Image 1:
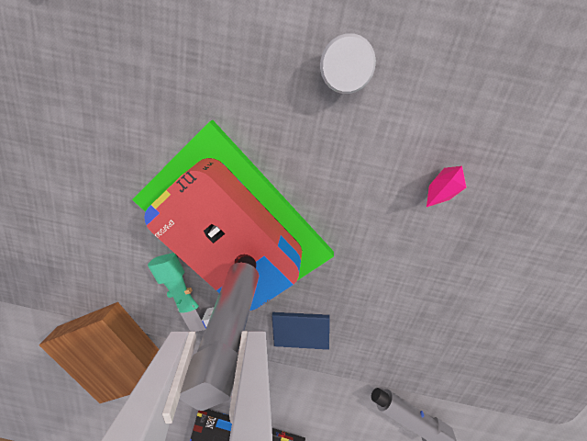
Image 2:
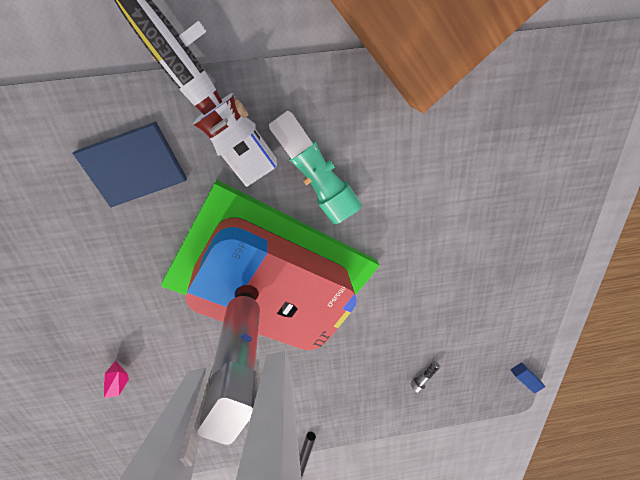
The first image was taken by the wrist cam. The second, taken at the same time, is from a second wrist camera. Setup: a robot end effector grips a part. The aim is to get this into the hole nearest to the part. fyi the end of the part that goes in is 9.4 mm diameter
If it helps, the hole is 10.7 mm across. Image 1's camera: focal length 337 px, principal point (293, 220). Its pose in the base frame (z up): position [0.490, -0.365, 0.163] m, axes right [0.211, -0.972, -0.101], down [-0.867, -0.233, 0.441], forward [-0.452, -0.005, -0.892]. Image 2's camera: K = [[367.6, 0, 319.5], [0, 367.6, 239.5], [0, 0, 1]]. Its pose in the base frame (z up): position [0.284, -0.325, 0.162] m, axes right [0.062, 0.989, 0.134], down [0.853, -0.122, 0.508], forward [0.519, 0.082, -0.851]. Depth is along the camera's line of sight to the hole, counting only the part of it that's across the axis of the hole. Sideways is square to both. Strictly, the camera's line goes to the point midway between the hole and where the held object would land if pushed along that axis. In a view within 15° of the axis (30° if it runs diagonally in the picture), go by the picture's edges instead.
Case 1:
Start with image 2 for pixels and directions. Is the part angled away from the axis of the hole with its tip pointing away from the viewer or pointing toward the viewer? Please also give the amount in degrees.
away, 8°

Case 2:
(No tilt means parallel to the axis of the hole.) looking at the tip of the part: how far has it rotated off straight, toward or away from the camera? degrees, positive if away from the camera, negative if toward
+8°
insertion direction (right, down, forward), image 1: [0.10, -0.44, 0.89]
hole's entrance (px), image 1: (245, 263)
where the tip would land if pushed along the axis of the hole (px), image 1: (248, 261)
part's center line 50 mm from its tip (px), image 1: (217, 354)
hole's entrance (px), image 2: (246, 294)
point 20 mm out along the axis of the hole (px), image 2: (244, 324)
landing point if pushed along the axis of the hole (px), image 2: (244, 298)
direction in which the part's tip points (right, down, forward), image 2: [-0.10, -0.39, 0.92]
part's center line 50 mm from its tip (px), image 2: (232, 381)
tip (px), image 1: (247, 263)
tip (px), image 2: (244, 300)
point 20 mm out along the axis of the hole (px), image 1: (235, 288)

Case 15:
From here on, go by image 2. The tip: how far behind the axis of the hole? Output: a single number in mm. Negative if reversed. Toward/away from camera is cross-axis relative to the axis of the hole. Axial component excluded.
2.2

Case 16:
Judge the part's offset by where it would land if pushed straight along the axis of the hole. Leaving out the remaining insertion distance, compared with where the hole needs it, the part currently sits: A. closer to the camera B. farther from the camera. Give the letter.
B

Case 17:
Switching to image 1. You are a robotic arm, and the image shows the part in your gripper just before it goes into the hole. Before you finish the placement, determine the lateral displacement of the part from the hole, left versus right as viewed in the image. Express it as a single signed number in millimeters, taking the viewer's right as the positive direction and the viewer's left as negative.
+0.8 mm

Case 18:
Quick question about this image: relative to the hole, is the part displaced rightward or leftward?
It's displaced rightward.
